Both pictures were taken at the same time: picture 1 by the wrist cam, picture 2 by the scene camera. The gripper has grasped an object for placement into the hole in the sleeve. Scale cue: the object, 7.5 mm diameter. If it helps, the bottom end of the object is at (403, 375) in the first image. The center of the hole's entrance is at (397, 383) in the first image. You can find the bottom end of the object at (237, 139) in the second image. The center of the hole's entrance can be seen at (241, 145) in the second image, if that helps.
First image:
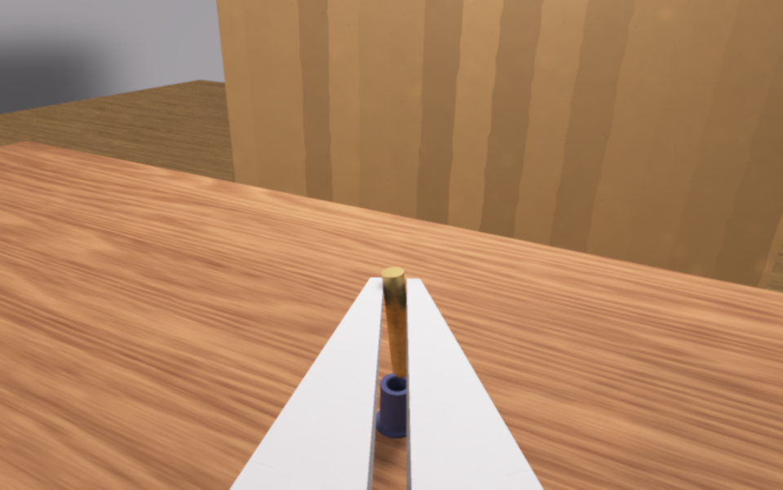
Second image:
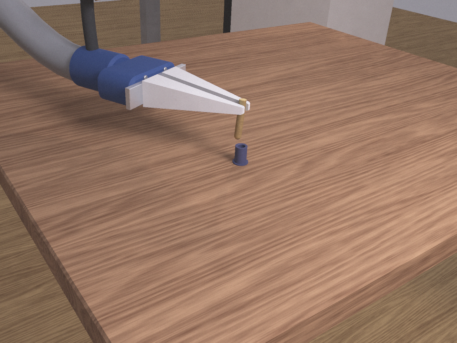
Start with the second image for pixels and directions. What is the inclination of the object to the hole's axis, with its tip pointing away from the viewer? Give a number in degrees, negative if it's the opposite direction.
-5
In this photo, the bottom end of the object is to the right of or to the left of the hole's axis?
left
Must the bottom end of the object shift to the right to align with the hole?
yes
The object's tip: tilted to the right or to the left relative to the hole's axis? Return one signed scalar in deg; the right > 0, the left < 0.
-4
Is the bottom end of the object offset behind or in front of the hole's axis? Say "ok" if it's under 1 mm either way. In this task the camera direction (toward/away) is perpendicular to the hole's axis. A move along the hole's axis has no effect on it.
ok
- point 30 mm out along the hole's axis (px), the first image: (399, 314)
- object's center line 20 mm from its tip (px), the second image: (239, 120)
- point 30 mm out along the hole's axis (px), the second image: (243, 118)
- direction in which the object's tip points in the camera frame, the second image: [-0.12, 0.90, 0.42]
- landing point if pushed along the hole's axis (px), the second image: (236, 145)
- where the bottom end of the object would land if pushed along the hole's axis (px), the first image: (402, 391)
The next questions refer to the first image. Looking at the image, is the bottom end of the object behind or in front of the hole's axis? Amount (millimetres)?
4 mm in front
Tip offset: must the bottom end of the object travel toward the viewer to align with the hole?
no
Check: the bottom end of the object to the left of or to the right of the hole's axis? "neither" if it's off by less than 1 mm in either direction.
right
